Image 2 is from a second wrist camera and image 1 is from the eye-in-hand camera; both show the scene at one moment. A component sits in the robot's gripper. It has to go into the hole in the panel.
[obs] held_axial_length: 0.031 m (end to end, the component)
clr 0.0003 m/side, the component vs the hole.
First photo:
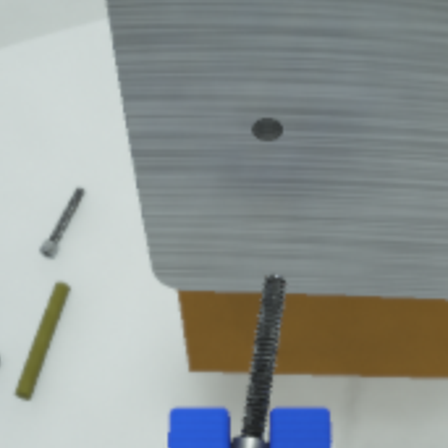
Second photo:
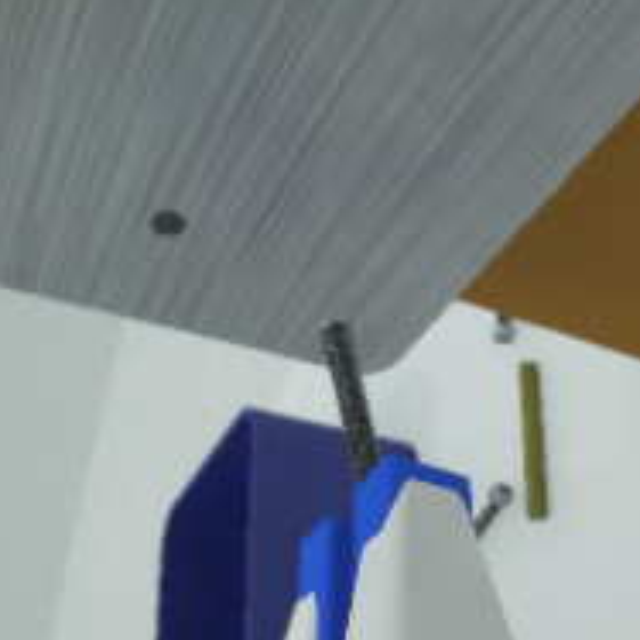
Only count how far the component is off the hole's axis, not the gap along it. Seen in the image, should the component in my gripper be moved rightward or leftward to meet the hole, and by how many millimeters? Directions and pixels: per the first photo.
Leftward, 1.9 mm
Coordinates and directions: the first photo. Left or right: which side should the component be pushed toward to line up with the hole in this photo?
left
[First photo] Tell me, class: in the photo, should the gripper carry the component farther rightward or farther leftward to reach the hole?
It should carry it farther leftward.
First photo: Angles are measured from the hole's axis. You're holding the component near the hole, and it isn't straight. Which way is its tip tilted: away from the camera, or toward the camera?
toward
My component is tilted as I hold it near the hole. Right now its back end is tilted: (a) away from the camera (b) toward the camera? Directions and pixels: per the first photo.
a
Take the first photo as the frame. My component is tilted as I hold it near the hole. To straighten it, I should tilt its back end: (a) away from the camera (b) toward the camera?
b
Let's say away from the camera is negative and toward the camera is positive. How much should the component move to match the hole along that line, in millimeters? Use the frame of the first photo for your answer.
+22.4 mm
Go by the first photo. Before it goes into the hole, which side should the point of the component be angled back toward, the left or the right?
It should be angled back toward the left.
